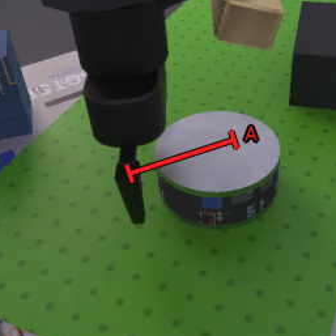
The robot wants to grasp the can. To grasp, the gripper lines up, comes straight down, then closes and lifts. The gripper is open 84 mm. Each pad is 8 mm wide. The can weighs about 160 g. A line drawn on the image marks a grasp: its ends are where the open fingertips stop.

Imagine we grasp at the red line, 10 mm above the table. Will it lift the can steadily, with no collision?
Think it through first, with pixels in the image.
Open fingertips: (129, 173) and (233, 139)
Way in: a finger hits the can at (232, 112).
Answer: No
